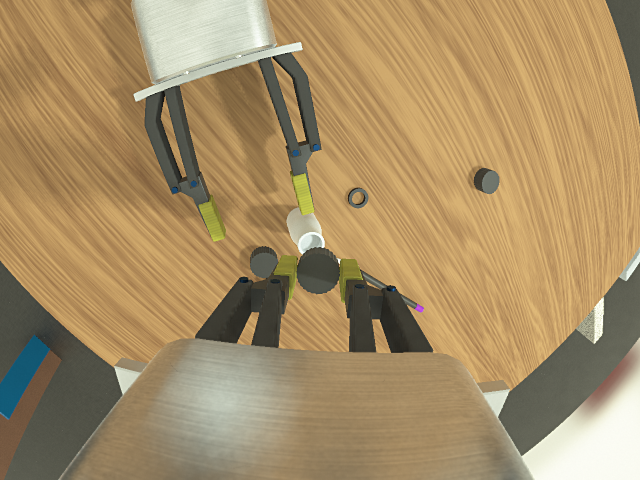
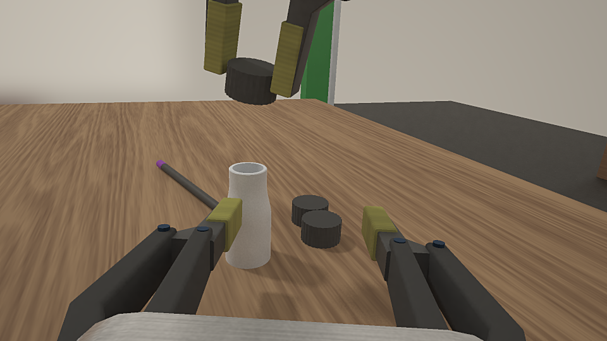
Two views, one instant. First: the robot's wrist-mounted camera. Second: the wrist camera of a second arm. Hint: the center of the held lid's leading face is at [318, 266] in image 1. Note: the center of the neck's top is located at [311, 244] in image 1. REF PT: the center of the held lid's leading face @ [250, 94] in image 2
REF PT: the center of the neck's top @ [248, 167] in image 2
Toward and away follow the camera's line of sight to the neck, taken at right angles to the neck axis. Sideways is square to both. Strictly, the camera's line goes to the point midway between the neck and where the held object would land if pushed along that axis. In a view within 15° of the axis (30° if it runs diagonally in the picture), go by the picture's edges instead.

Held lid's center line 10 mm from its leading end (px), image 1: [318, 271]
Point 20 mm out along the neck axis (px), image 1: [316, 255]
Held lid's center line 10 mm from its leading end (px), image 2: [253, 75]
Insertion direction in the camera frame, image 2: [-0.05, 0.94, 0.33]
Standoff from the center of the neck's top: 40.9 mm
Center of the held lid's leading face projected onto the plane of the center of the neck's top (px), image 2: [250, 169]
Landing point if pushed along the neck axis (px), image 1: [308, 242]

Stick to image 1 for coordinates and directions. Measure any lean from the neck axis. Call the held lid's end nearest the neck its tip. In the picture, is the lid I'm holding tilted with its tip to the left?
No

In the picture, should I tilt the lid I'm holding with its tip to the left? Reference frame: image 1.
Yes

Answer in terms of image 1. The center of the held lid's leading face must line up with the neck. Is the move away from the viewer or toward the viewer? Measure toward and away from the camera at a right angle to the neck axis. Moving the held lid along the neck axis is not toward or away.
Away

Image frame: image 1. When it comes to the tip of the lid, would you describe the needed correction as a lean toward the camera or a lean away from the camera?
Toward

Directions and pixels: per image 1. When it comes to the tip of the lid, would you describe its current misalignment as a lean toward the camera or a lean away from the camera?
Away

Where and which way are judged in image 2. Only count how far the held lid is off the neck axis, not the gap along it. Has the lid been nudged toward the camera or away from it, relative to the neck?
Toward it

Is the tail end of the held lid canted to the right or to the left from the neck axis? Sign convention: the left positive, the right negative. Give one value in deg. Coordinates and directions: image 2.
-8

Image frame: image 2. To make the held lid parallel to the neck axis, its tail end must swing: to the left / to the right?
Left
